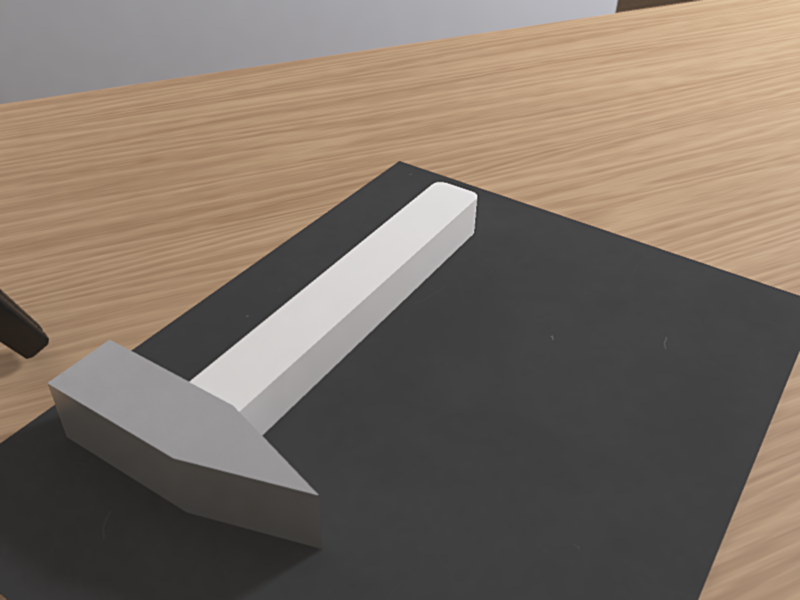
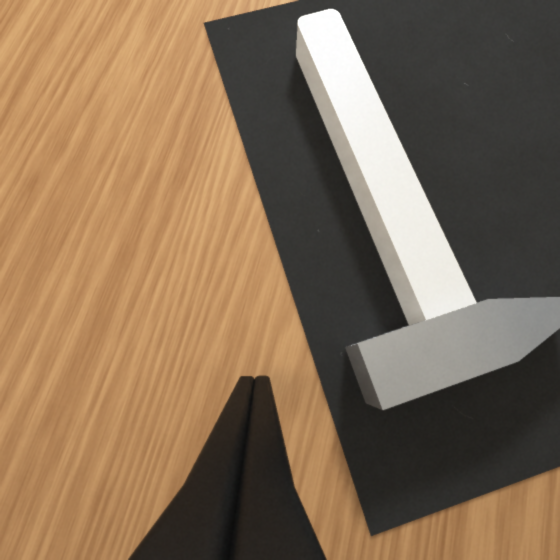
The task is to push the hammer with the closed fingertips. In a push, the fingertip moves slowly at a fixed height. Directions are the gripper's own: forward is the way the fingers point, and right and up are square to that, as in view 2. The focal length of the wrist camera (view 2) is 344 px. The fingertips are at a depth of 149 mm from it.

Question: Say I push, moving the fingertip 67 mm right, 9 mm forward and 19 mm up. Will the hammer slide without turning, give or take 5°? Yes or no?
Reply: Yes

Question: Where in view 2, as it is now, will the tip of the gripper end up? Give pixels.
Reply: (405, 336)

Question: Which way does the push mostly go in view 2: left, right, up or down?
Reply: right

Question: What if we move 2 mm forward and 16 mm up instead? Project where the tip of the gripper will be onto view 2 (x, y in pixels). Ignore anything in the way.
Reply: (254, 348)
